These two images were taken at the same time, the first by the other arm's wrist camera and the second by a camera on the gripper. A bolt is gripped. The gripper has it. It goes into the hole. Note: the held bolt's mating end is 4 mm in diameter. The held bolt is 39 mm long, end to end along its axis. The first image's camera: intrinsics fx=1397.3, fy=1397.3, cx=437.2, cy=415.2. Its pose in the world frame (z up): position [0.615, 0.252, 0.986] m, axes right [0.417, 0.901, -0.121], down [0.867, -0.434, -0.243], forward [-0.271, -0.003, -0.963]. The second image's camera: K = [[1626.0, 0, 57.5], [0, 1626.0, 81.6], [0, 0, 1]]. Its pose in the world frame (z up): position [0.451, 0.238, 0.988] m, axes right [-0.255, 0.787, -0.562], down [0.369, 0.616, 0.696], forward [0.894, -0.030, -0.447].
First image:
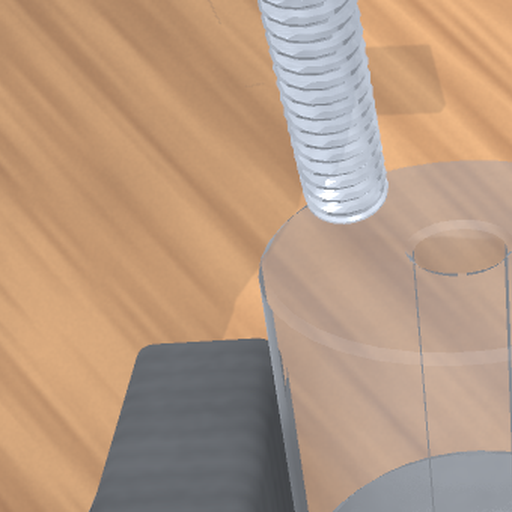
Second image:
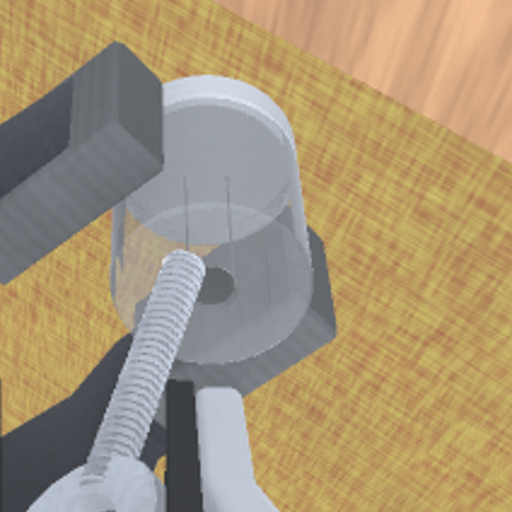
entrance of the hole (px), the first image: (459, 245)
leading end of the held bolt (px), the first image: (347, 194)
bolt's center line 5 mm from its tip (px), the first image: (331, 116)
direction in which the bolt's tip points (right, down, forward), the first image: [0.09, 0.56, 0.83]
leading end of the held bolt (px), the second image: (185, 263)
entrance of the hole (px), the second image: (211, 288)
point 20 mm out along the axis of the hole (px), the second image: (218, 437)
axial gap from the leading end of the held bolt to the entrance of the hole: 2.4 mm
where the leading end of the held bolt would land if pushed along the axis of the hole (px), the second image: (185, 248)
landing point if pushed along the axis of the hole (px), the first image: (352, 240)
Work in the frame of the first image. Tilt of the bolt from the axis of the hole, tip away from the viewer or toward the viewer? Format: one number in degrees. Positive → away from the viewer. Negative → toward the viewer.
20
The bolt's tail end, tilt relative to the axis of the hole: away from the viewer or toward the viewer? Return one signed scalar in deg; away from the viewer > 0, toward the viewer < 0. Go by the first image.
-20
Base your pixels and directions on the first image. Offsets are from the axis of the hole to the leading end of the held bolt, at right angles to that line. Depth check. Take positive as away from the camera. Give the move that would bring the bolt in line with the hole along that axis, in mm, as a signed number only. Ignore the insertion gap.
-1.4
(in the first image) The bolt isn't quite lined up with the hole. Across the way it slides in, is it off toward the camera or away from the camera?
away
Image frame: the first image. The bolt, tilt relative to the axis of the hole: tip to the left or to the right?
right
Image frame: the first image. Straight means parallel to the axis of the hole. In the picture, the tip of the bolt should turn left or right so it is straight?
left
